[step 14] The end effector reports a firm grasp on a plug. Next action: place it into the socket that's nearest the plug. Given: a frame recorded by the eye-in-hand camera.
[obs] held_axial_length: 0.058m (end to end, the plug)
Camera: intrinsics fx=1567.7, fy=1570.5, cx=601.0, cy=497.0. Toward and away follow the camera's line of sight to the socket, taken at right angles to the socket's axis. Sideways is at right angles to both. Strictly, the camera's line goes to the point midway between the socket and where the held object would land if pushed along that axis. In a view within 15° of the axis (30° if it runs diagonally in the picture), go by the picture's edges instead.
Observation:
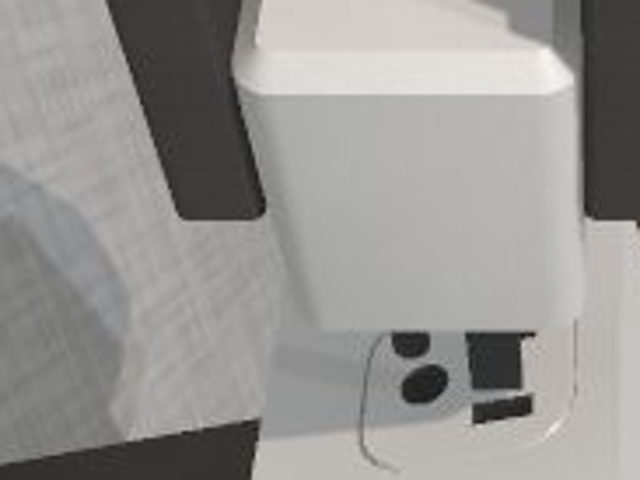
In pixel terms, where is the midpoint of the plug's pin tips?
[458, 346]
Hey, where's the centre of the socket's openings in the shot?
[467, 376]
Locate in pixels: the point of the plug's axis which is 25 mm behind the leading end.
[441, 209]
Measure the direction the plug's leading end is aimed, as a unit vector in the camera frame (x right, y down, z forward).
[0.00, 0.53, 0.85]
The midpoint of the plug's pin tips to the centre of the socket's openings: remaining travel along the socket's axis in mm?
6 mm
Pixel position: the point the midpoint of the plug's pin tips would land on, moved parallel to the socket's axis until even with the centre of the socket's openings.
[473, 373]
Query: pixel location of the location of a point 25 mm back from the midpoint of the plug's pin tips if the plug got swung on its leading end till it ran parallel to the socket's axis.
[380, 207]
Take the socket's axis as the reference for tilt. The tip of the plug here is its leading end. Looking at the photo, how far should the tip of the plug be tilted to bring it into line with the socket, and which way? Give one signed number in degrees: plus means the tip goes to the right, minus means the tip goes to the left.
13°
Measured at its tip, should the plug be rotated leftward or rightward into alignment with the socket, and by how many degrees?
Rightward, 13°
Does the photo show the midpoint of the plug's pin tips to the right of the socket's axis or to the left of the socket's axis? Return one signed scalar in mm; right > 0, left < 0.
1
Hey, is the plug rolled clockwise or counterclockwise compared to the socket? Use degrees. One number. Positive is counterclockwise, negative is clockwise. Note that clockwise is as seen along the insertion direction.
0
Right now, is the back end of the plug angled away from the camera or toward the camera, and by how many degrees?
Toward the camera, 10 degrees
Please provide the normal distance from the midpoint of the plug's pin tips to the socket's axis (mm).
1
